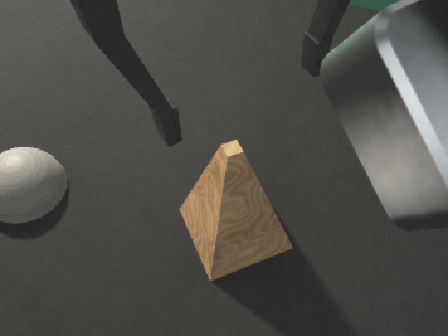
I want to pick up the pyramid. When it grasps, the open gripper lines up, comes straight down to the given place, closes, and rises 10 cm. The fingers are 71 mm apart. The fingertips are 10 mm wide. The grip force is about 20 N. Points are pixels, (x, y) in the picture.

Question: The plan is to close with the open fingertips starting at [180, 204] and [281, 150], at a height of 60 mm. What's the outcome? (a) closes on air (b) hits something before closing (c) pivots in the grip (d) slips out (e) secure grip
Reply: e
